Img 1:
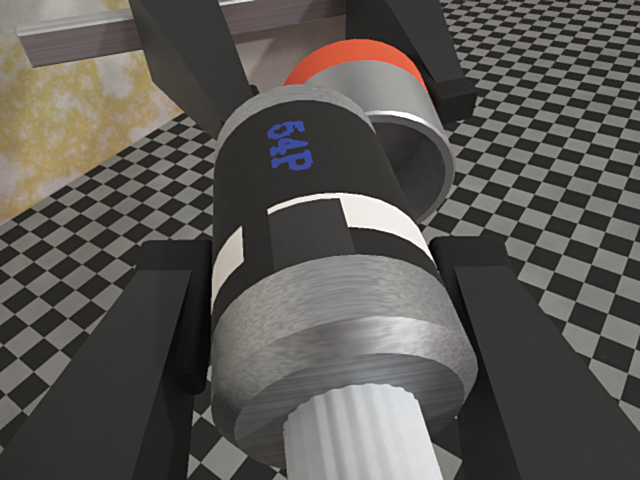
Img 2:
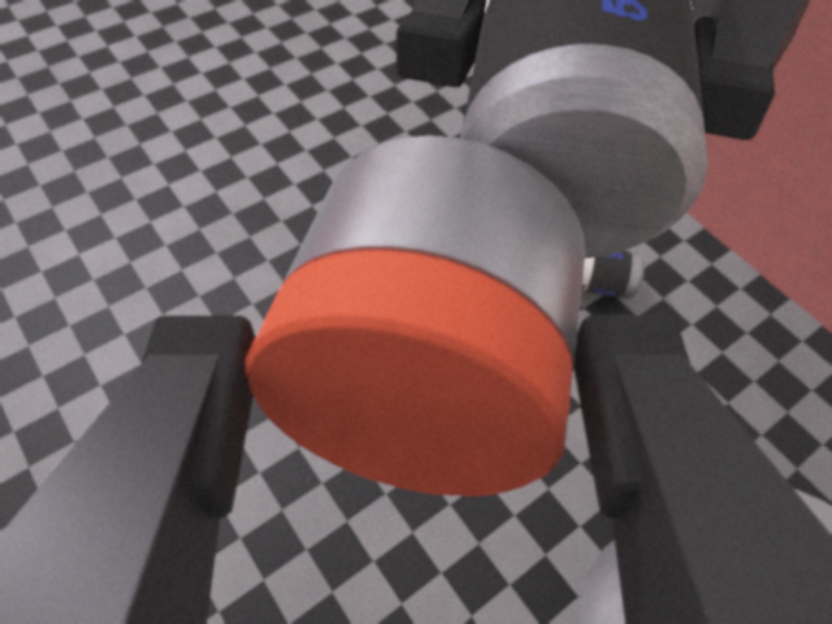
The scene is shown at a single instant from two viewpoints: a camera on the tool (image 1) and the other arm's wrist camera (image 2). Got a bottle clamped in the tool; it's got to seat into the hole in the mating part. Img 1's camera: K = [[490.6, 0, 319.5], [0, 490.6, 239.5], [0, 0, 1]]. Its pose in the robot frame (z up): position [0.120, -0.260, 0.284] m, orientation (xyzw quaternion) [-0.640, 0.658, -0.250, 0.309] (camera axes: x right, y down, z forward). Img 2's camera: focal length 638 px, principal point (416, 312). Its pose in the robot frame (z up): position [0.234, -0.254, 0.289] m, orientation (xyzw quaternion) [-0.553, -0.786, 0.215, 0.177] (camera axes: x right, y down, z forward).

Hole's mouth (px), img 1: (368, 186)
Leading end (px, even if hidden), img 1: (296, 154)
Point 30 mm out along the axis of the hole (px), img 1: (403, 337)
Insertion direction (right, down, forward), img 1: [-0.09, -0.74, 0.66]
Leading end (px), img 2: (574, 194)
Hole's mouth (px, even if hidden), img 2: (450, 245)
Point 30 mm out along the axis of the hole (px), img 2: (492, 99)
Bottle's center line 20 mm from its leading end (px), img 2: (580, 72)
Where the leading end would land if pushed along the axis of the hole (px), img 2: (573, 202)
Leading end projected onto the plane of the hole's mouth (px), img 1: (295, 149)
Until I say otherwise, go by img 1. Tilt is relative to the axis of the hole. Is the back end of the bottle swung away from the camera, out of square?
No
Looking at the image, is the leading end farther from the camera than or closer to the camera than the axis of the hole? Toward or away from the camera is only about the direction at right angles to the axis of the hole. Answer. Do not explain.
Closer
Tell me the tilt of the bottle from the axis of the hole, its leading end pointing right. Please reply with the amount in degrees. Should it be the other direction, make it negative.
-4
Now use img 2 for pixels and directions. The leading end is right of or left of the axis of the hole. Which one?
Right
